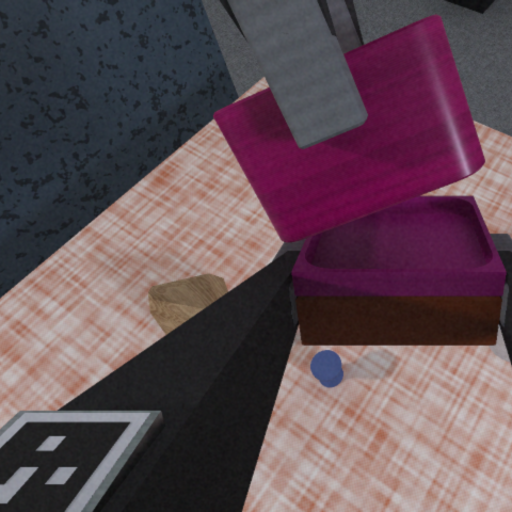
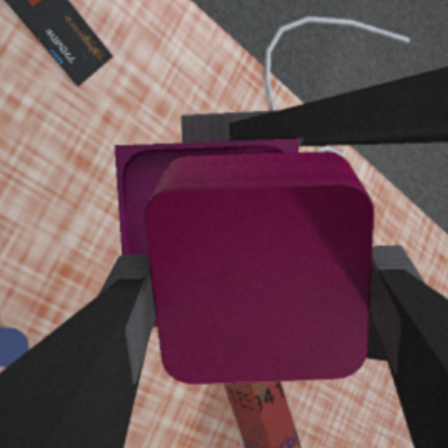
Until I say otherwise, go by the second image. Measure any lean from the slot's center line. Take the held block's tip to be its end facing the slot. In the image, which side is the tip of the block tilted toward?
Right

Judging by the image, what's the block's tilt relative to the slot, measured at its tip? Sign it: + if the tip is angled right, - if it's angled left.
3°

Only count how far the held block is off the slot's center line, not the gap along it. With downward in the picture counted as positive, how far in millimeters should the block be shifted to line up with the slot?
-3 mm

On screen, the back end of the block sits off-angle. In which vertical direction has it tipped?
Down

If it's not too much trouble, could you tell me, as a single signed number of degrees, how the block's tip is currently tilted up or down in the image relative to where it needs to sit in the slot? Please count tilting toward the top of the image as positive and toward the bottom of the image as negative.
+22°

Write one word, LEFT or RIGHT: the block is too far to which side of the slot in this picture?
RIGHT

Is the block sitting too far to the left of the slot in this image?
No
